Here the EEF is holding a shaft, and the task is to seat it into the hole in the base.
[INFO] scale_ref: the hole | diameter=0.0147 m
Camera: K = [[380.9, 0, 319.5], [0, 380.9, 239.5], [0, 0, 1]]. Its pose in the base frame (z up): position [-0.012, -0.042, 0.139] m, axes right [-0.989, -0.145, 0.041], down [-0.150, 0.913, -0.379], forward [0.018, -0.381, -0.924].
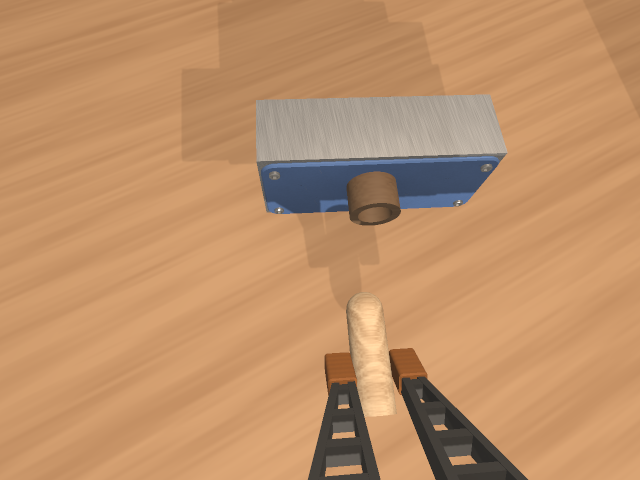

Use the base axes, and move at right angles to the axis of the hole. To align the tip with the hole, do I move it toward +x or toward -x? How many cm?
0.91 cm -x

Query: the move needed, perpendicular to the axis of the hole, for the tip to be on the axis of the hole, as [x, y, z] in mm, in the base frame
[-9.1, -2.0, -1.2]

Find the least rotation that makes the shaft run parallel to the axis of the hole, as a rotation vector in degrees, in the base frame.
[0, 0, 0]

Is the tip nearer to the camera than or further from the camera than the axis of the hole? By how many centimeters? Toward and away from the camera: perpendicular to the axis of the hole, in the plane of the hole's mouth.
0.31 cm nearer

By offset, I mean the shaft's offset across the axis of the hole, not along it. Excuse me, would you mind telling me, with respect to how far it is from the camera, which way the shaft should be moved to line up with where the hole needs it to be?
Farther from the camera

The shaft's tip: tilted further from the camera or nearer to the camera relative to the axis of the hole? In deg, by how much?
0.0°

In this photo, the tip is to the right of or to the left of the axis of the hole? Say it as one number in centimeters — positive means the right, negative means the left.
-0.89

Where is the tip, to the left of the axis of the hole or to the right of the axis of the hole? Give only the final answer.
Left
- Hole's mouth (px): (375, 215)
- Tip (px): (362, 292)
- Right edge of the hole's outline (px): (392, 212)
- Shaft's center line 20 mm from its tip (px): (368, 345)
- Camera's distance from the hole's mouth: 16.4 cm
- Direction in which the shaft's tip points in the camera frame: [-0.07, -0.92, 0.38]
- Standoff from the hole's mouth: 3.37 cm
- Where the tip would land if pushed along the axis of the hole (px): (353, 214)
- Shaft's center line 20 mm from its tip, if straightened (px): (368, 345)
